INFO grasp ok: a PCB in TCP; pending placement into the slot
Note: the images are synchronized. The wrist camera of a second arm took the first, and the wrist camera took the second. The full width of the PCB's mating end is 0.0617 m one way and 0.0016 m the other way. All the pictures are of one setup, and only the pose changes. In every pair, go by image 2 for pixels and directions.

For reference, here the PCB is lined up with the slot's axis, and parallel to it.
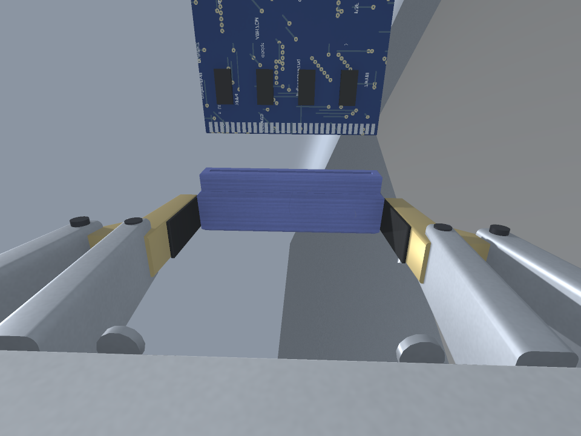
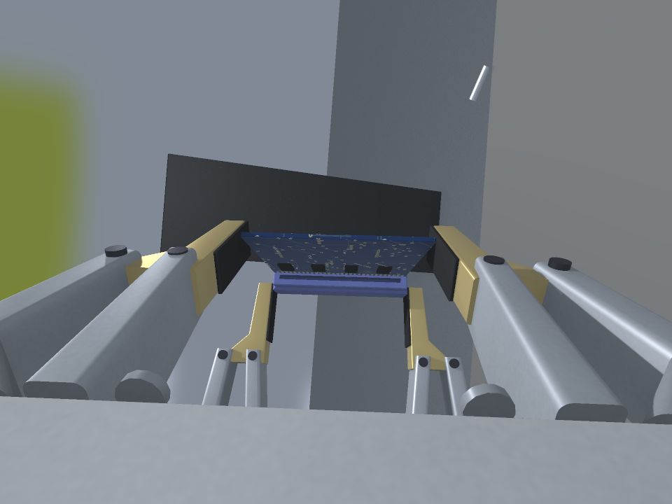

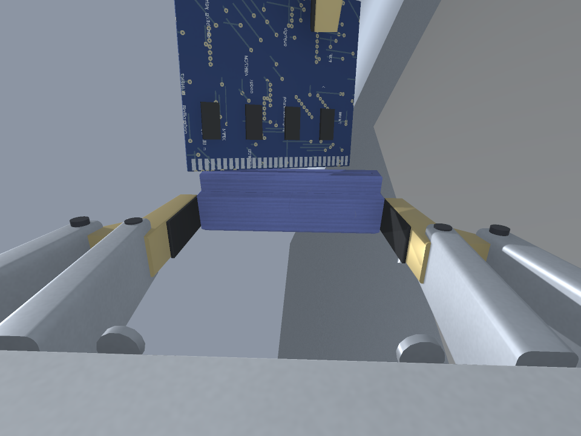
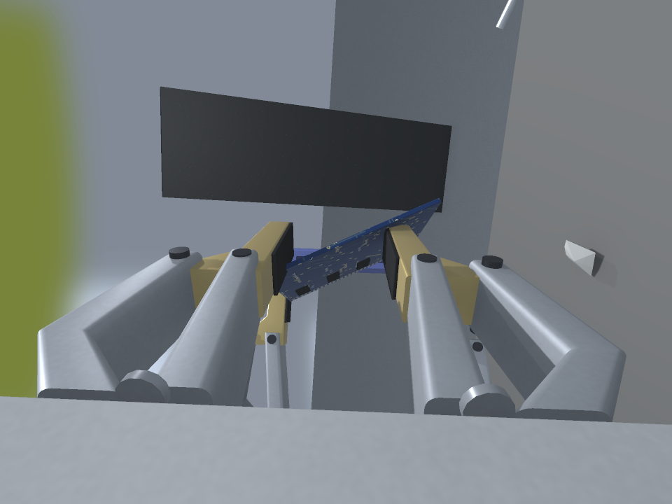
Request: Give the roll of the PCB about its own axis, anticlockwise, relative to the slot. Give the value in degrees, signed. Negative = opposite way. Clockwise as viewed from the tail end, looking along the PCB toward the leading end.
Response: 26
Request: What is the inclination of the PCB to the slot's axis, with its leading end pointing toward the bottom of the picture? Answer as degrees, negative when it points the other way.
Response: 10
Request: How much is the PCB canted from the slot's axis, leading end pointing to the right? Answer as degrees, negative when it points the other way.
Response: -1
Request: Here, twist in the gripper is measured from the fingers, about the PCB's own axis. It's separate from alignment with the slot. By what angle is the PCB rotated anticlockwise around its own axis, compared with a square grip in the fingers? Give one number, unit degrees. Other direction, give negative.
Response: 26
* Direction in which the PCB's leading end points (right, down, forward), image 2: [0.02, 0.26, 0.97]
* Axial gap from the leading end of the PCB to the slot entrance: 0.0032 m

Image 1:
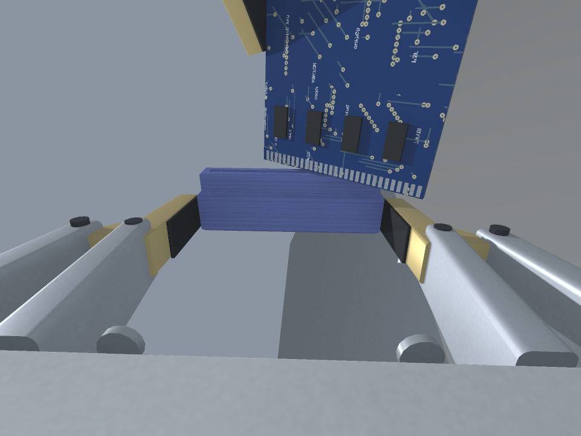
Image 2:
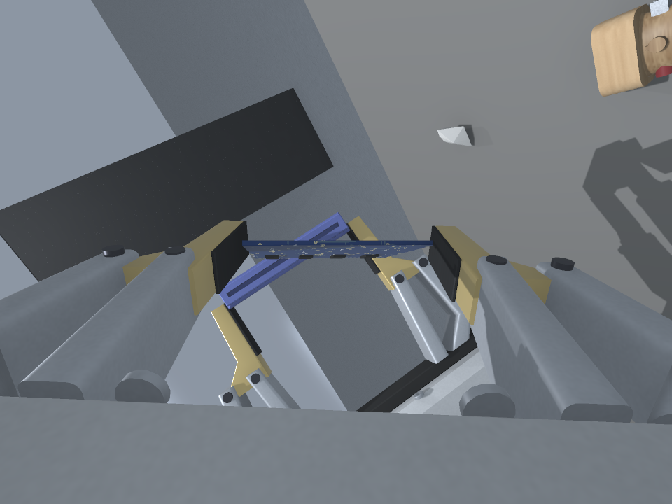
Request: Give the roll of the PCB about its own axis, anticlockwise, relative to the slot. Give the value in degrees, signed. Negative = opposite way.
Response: -33
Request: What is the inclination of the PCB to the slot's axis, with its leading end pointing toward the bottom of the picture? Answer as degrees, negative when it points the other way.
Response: 2
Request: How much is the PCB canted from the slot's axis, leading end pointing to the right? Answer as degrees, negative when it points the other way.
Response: -2
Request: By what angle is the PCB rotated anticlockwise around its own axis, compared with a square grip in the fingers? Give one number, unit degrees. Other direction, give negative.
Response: 3
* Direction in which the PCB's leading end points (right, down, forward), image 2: [-0.15, 0.09, 0.98]
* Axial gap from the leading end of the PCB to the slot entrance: 0.0014 m

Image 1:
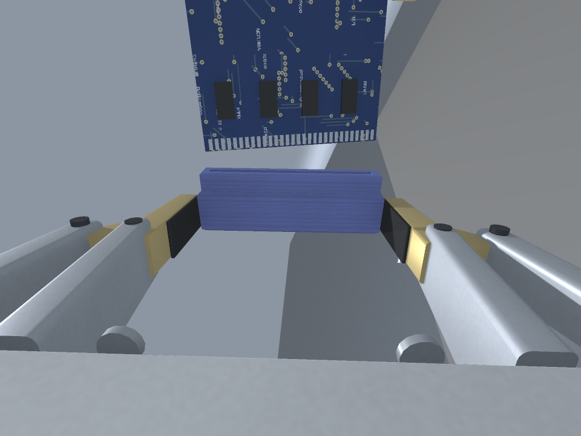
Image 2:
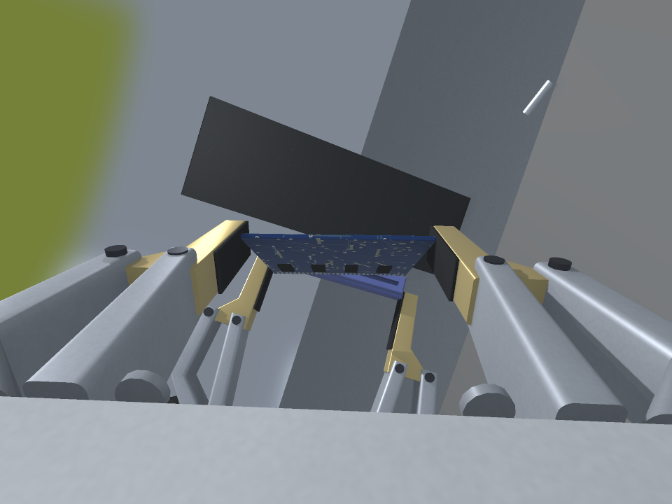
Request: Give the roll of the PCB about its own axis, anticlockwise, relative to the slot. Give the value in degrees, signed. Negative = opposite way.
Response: 15
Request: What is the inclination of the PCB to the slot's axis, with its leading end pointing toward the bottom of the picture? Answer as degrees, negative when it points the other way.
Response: 3
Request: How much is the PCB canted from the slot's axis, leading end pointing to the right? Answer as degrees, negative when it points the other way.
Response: 1
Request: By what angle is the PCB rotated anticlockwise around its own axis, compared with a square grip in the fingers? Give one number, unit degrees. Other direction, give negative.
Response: 1
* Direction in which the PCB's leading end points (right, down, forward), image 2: [0.02, 0.26, 0.97]
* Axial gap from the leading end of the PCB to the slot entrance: 0.0111 m
